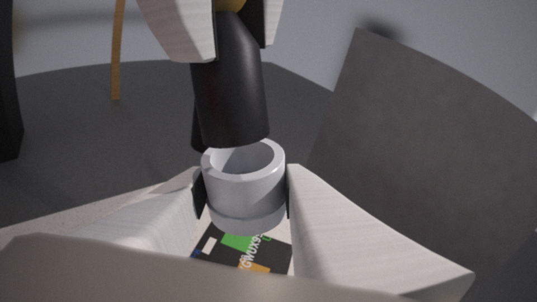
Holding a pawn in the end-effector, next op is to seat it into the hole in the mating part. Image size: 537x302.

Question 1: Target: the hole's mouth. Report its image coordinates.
[241, 155]
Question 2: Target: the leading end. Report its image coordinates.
[236, 137]
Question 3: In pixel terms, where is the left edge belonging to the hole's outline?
[209, 158]
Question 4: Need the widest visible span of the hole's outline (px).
65
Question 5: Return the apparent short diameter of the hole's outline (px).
34
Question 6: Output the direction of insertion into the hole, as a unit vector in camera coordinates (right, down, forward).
[0.03, 0.85, 0.52]
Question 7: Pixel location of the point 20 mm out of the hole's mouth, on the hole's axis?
[237, 106]
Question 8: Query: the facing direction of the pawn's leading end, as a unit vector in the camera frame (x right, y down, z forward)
[0.11, 0.93, 0.34]
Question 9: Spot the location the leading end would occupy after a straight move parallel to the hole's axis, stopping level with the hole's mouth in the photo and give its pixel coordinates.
[239, 165]
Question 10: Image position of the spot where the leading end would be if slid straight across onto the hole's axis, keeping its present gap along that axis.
[239, 128]
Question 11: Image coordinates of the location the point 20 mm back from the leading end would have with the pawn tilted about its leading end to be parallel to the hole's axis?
[230, 79]
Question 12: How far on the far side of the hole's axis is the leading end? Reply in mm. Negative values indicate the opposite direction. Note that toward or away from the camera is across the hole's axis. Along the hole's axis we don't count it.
-7.3
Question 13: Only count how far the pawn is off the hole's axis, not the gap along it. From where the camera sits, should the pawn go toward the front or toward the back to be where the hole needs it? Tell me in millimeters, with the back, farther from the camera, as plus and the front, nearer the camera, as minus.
+7.3 mm
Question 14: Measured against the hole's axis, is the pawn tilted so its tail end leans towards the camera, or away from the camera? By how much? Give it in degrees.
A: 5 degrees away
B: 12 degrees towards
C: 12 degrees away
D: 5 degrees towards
C
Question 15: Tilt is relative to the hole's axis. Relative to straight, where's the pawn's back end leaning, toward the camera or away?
It's leaning away from the camera.
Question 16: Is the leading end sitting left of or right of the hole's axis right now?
Left
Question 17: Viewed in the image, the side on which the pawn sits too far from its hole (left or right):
Left
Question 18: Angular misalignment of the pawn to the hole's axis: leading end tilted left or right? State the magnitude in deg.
3 degrees right
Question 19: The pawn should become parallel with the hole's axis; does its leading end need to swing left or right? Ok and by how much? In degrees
3 degrees left
